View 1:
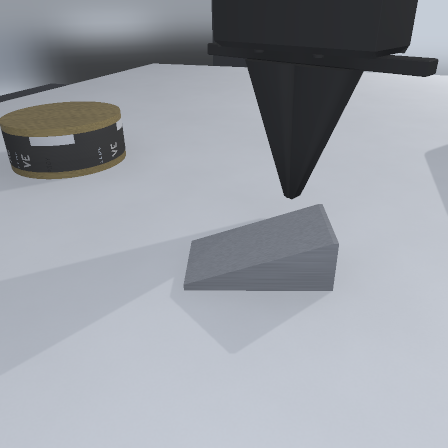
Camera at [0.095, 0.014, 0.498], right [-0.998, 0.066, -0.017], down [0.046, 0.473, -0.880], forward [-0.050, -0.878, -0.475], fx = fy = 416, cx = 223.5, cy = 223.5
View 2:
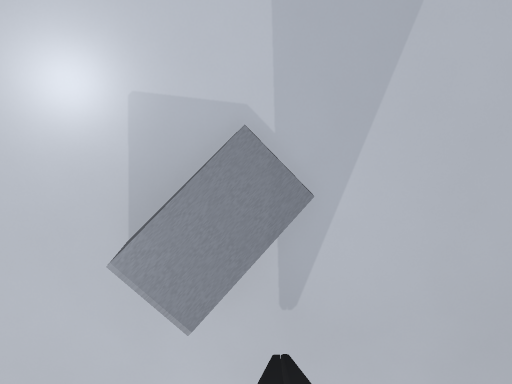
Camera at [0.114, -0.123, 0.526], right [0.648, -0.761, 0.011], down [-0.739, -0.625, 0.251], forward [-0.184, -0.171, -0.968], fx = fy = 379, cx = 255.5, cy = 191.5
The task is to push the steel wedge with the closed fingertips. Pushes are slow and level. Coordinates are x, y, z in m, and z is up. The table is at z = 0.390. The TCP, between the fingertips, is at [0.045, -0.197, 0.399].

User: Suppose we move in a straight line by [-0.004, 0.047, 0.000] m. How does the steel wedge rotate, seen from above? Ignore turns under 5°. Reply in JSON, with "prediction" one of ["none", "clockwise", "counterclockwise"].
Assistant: {"prediction": "clockwise"}
